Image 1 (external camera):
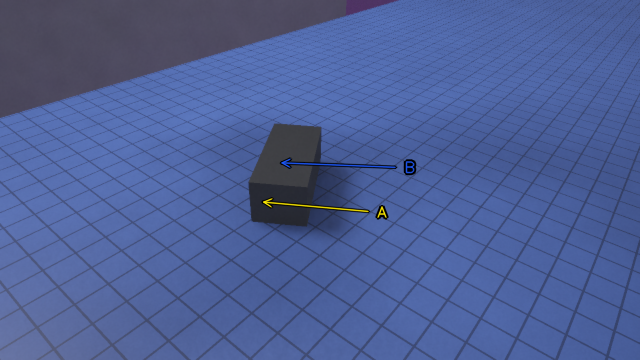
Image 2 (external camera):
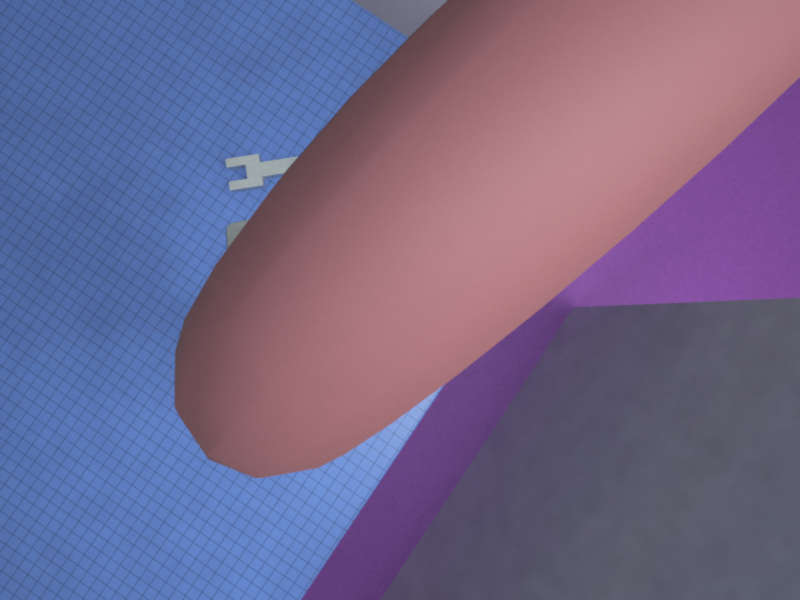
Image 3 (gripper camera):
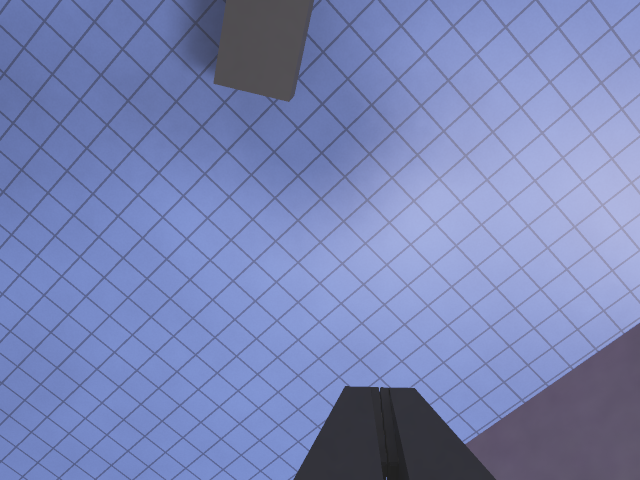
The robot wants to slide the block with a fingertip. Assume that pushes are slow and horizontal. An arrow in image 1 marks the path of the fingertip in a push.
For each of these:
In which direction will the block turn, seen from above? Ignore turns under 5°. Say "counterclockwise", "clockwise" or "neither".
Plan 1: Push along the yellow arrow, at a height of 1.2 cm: clockwise
